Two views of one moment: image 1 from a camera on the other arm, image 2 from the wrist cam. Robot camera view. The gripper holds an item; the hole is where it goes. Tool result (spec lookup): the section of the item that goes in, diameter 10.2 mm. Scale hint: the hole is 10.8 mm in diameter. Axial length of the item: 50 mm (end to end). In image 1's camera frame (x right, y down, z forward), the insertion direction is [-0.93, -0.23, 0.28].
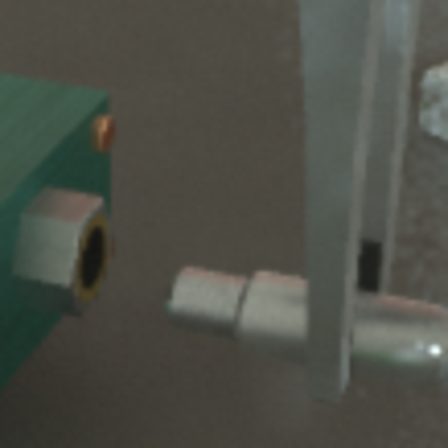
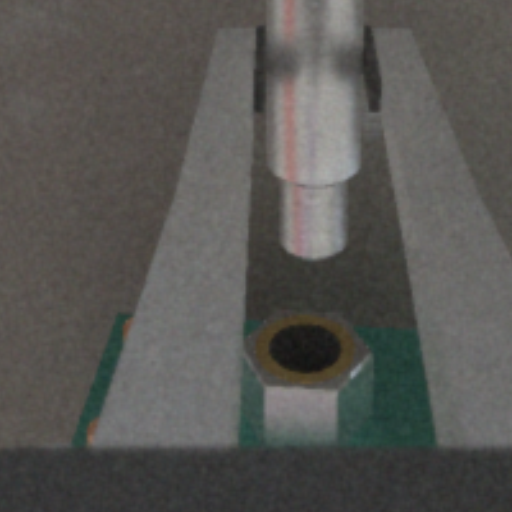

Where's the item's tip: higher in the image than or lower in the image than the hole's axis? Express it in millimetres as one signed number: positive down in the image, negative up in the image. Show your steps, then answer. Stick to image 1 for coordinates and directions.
Leading end at (172, 295), hole at (92, 258)
Gap along the axis ≈ 14.6 mm
Pushed straight in, it lands at (91, 279)
Its miss has a component of 21.2 px down in the image
Scale that way ≈ 6.08 px/mm
Offset = 21.2 / 6.08 = 3.5 mm
So: +3.5
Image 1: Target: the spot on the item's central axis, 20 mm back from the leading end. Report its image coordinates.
(288, 319)
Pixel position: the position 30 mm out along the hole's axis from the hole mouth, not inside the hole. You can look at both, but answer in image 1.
(264, 292)
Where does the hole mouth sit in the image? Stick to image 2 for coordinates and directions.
(305, 347)
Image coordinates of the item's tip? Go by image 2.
(313, 246)
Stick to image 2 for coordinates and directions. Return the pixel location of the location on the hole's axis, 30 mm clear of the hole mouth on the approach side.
(306, 163)
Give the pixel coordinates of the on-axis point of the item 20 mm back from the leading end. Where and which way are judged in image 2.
(314, 122)
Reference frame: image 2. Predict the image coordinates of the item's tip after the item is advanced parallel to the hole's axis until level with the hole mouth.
(312, 332)
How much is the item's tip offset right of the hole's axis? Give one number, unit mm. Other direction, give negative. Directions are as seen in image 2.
+1.1
